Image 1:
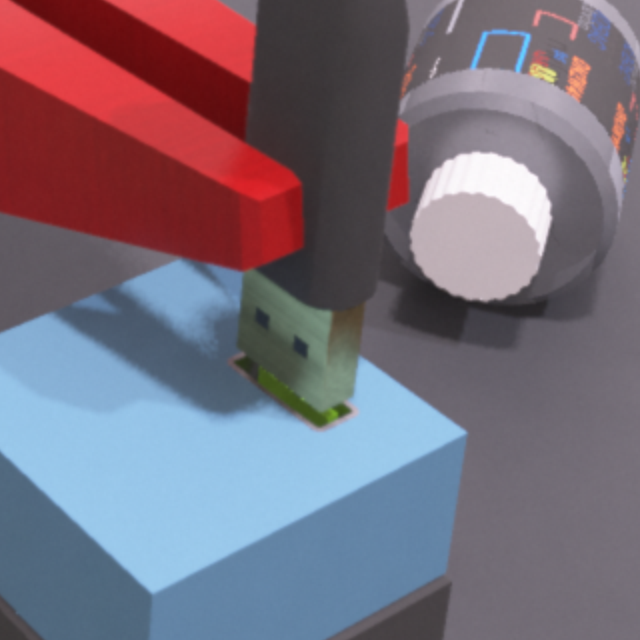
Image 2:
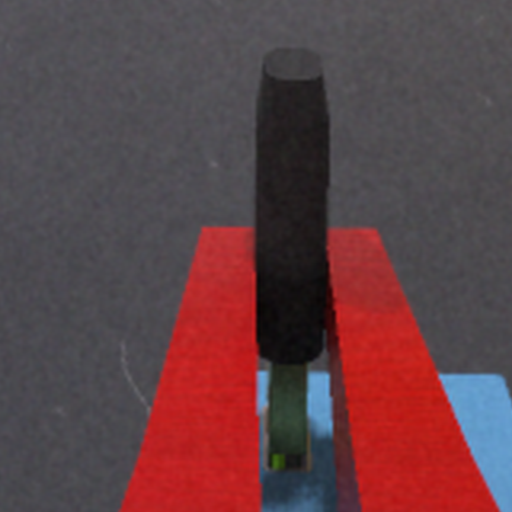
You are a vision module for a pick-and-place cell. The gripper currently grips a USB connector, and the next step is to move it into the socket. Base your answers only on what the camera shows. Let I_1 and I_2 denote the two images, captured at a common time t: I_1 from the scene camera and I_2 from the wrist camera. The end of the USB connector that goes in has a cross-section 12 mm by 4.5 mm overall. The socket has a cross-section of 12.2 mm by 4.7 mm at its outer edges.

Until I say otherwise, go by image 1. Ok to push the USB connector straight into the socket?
Yes. It's lined up and straight, so push it straight in.
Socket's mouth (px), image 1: (292, 386)
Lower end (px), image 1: (293, 372)
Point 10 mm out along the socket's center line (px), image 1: (300, 301)
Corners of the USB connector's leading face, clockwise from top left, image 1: (234, 348), (268, 332), (355, 397), (320, 414)
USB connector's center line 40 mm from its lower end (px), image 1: (333, 6)
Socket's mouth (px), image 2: (285, 437)
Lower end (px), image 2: (285, 425)
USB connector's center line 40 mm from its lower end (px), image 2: (292, 111)
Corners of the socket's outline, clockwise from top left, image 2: (265, 407), (302, 407), (307, 469), (267, 469)
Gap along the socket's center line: 1.6 mm
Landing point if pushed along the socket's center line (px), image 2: (285, 437)
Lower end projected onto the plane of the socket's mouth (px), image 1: (292, 386)
